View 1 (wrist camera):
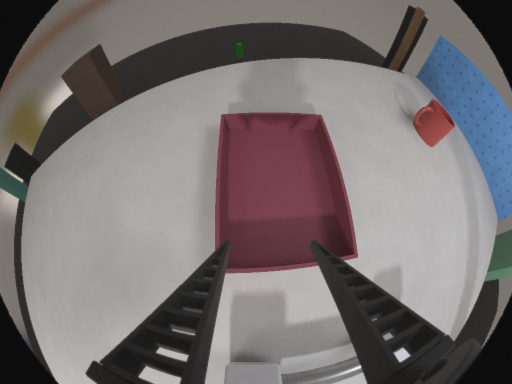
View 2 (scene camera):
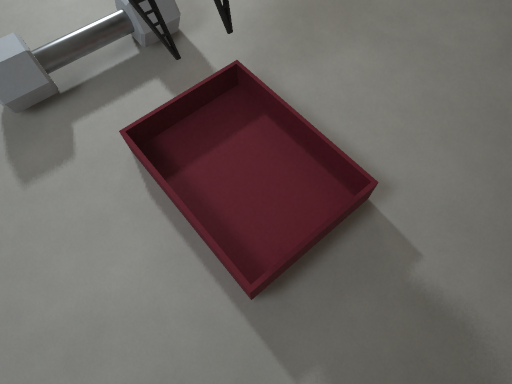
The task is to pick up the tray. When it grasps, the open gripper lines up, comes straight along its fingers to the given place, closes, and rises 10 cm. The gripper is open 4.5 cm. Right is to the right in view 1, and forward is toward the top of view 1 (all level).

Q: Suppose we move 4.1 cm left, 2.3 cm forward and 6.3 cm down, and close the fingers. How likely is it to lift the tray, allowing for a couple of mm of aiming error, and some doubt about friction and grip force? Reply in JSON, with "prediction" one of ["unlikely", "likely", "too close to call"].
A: {"prediction": "likely"}

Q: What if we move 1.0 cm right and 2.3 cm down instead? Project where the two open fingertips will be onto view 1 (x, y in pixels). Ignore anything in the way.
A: (249, 247) and (312, 246)

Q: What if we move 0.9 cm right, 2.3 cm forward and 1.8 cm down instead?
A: (248, 212) and (312, 213)
